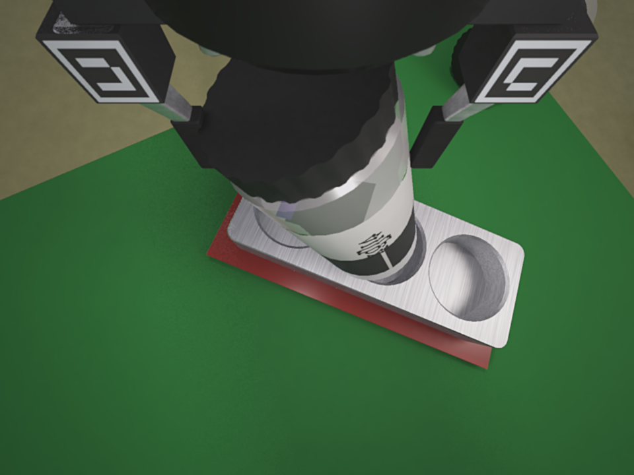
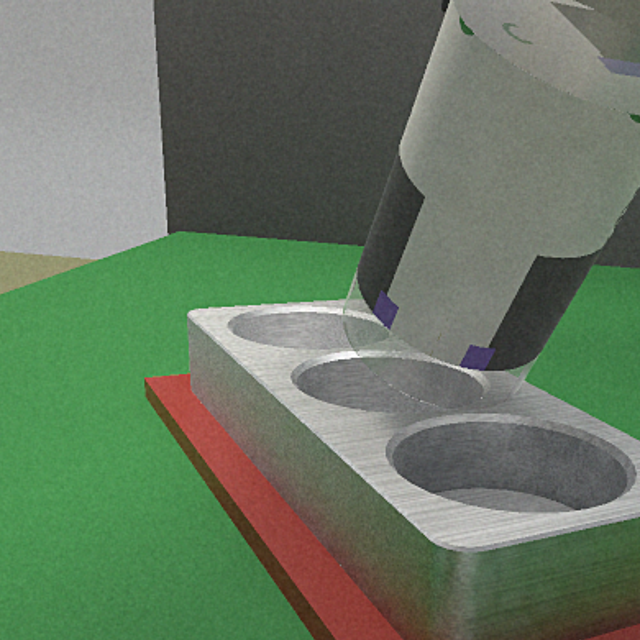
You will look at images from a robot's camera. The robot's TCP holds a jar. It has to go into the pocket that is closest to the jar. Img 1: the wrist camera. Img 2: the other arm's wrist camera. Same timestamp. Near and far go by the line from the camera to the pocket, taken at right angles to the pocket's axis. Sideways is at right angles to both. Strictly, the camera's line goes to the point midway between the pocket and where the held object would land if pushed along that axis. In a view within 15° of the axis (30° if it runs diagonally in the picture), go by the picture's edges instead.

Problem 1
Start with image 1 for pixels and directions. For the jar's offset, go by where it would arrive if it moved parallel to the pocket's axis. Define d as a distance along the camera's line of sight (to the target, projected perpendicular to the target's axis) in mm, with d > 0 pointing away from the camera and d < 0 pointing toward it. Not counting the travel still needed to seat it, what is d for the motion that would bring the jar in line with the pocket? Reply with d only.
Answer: 14.7
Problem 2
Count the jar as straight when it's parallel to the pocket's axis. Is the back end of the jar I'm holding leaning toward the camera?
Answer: Yes.
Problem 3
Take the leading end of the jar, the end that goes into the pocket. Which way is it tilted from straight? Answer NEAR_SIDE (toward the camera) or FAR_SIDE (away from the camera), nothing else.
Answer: FAR_SIDE
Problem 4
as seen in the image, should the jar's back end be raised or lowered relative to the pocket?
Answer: it should be lowered.
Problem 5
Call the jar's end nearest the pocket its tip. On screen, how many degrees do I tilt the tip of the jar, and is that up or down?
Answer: 20°, up
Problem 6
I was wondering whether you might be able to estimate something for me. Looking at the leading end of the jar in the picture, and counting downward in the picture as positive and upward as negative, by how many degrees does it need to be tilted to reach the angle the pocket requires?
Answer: -20°
